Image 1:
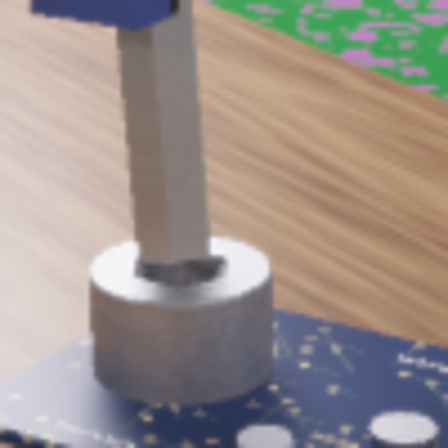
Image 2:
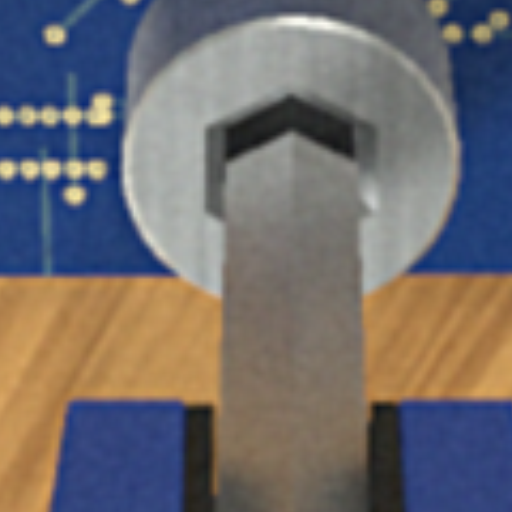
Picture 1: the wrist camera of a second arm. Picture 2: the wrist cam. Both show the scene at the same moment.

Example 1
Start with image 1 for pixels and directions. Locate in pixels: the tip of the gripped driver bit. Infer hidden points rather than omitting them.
[174, 255]
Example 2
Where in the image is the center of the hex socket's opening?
[180, 267]
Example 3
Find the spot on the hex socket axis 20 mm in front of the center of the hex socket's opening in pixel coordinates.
[177, 105]
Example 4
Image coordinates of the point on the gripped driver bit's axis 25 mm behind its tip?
[157, 48]
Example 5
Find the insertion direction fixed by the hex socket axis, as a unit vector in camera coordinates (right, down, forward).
[0.01, 0.92, 0.40]
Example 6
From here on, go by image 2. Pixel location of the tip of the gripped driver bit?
[292, 191]
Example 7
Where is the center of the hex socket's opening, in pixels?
[291, 170]
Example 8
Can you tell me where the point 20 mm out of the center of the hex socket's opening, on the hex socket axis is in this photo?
[294, 333]
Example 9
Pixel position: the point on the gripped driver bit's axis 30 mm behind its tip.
[292, 484]
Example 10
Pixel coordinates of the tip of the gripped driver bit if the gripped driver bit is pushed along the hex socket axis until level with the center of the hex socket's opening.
[291, 180]
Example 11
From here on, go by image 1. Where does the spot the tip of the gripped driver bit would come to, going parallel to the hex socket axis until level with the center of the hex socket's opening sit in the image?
[175, 266]
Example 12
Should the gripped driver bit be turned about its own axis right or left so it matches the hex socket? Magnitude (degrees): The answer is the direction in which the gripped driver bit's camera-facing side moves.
0°
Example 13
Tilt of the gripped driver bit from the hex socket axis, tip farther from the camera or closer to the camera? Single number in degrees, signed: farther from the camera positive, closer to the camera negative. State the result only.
-3
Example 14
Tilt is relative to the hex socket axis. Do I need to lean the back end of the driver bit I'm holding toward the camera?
Yes.
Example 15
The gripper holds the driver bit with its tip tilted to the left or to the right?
The tip is tilted to the right.
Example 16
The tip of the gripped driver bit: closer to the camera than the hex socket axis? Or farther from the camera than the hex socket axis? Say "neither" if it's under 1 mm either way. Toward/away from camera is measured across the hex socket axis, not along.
neither
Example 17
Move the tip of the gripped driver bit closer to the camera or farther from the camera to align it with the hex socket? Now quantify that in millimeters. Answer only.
closer, 0.4 mm
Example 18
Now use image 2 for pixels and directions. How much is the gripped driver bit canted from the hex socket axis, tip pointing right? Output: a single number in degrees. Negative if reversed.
1
